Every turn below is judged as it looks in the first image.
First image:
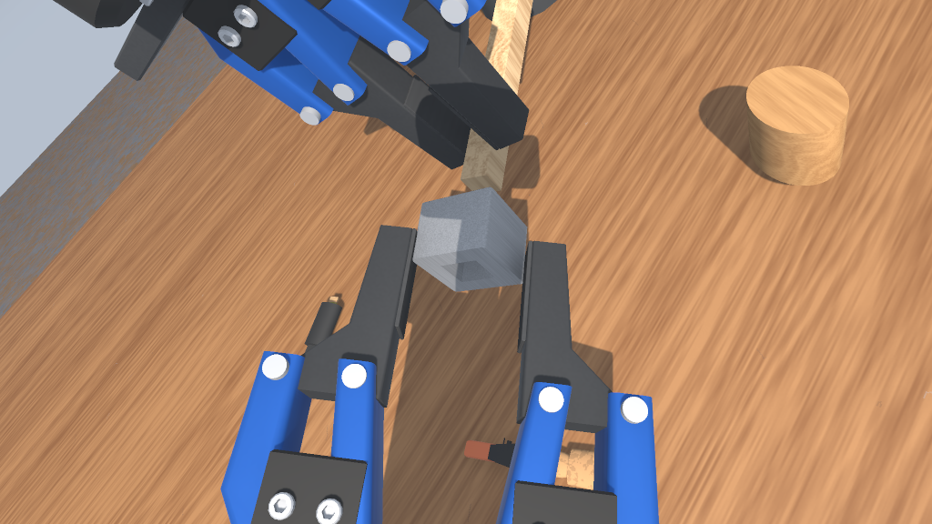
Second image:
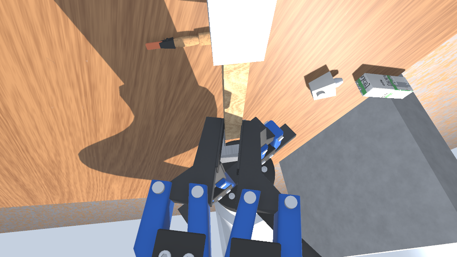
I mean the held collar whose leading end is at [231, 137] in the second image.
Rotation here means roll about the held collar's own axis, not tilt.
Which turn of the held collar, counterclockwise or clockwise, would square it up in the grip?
Clockwise
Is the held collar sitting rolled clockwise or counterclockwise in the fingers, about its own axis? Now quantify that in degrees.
Counterclockwise, 31°
